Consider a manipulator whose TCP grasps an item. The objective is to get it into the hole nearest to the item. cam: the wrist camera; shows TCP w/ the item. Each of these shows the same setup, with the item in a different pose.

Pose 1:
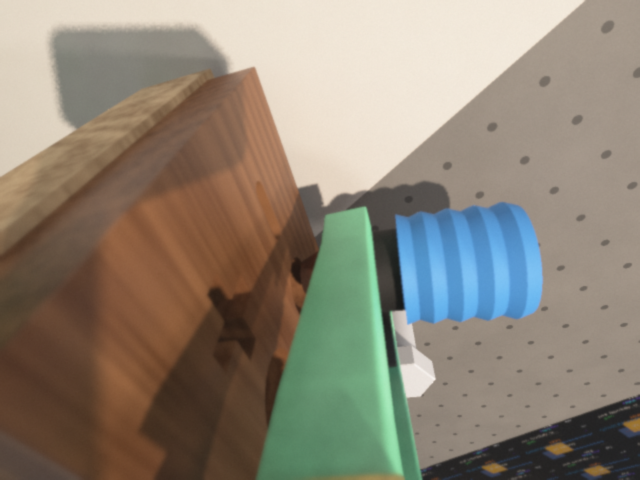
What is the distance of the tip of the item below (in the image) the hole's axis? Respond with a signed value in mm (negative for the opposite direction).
-3.5

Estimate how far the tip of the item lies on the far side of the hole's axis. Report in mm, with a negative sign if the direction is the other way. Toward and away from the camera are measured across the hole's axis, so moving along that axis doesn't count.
3.4
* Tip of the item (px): [305, 277]
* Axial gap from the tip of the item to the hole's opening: 1.5 mm

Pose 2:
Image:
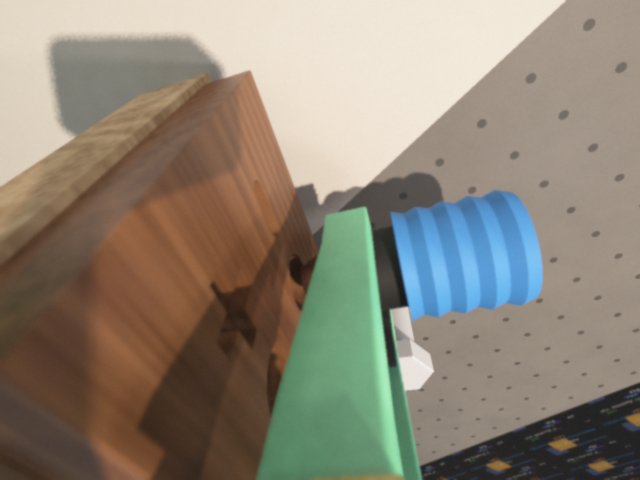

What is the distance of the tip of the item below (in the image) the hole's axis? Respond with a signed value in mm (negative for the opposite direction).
0.3

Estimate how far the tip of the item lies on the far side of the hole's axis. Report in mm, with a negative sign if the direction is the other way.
-0.2
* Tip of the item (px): [306, 282]
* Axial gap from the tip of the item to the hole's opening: 2.9 mm

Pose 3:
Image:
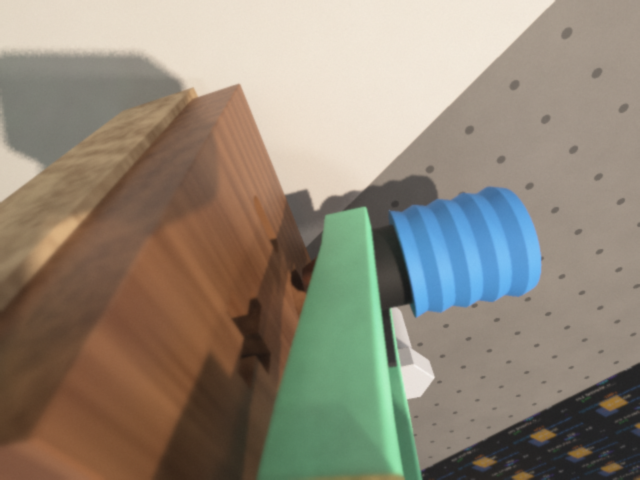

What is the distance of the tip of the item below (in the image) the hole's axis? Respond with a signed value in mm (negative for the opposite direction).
-4.4

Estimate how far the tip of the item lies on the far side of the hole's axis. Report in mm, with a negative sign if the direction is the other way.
1.0
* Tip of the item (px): [306, 284]
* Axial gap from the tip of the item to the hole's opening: 3.3 mm

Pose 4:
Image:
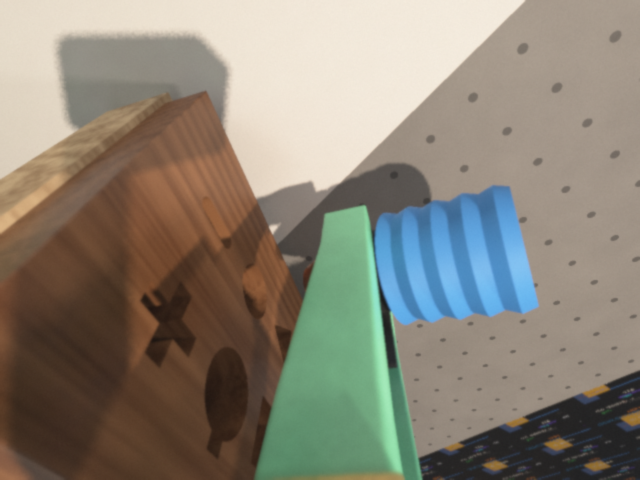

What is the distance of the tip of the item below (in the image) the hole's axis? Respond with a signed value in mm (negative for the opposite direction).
0.6

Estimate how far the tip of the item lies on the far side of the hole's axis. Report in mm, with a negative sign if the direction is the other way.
3.0
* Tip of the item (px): [311, 282]
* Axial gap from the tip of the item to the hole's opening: 23.5 mm

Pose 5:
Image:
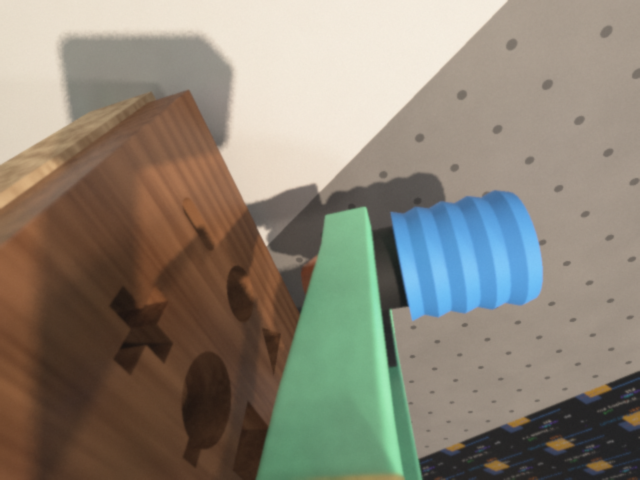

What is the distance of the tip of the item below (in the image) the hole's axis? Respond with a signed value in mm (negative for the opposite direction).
0.2

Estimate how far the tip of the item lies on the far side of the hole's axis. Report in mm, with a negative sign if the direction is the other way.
0.2
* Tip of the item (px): [306, 282]
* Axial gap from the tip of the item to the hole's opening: 27.8 mm

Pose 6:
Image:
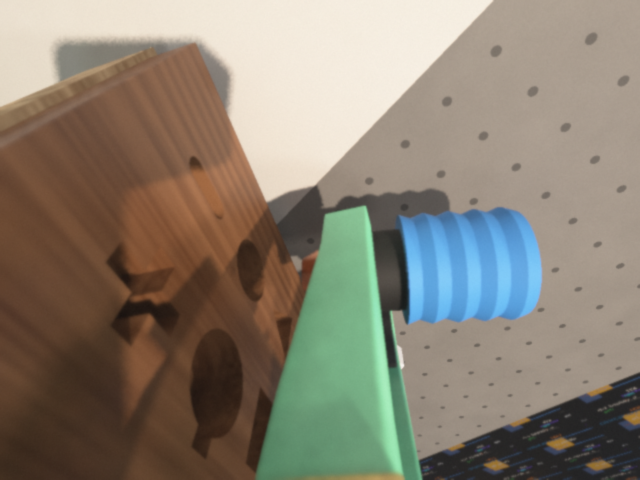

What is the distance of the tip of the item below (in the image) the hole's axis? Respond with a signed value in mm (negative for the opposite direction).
5.5

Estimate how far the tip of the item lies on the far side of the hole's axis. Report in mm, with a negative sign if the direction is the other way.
9.4
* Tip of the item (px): [304, 275]
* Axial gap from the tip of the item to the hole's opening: 16.7 mm

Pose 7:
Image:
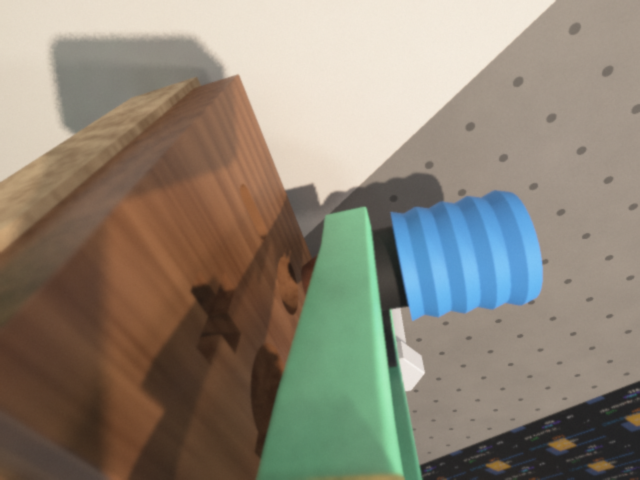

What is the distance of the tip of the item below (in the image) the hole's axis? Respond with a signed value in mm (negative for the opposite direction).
0.0

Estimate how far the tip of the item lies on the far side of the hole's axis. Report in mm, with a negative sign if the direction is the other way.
0.0
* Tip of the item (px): [306, 282]
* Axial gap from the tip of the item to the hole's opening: 7.5 mm

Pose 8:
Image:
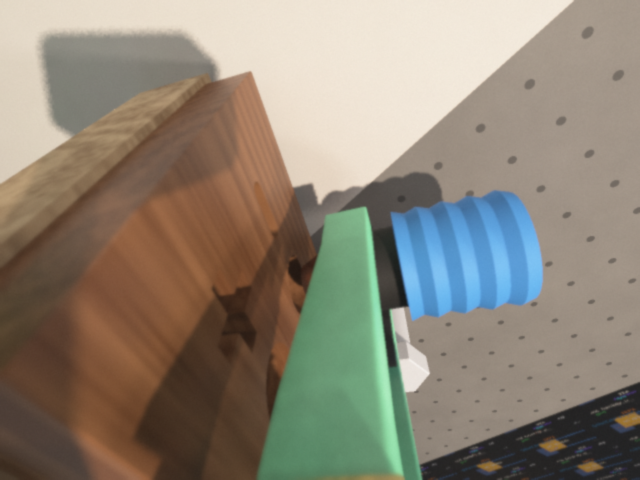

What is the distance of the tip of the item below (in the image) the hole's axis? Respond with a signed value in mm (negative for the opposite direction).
-0.4

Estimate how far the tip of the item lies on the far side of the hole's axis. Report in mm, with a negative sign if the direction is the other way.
0.0
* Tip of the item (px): [306, 282]
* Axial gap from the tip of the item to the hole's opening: 3.6 mm
